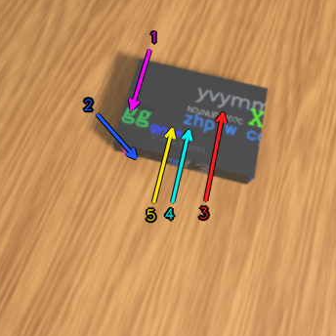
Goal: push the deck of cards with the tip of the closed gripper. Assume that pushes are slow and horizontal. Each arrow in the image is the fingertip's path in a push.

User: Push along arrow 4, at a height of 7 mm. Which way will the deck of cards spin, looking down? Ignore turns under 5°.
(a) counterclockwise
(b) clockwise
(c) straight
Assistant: c
